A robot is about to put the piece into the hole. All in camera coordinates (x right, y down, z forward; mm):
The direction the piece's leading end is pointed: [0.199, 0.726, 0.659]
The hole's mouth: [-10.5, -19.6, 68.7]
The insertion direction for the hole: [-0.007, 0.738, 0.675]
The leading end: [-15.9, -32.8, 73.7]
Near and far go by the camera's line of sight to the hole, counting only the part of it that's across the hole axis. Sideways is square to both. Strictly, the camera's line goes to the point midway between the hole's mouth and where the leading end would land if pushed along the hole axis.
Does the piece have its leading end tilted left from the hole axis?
No

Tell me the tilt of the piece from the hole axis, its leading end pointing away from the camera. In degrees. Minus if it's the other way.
-2

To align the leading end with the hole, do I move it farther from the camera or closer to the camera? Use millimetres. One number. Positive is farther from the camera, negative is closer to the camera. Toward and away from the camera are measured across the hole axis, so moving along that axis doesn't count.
-13.4

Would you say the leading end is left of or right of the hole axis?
Left
